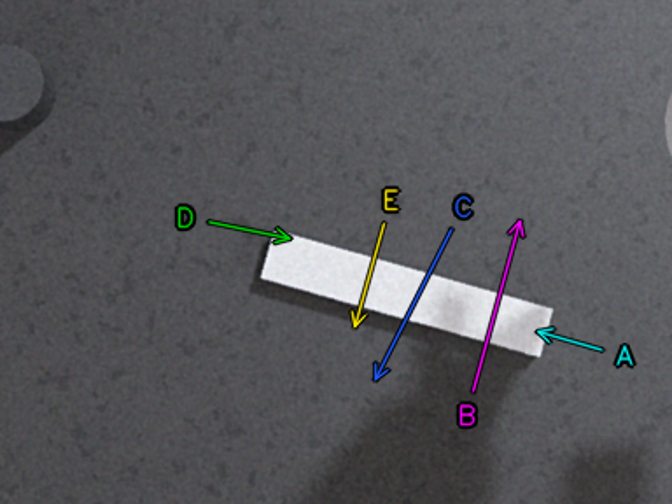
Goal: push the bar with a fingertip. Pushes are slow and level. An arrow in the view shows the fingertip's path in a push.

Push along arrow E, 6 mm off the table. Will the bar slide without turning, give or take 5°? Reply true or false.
false
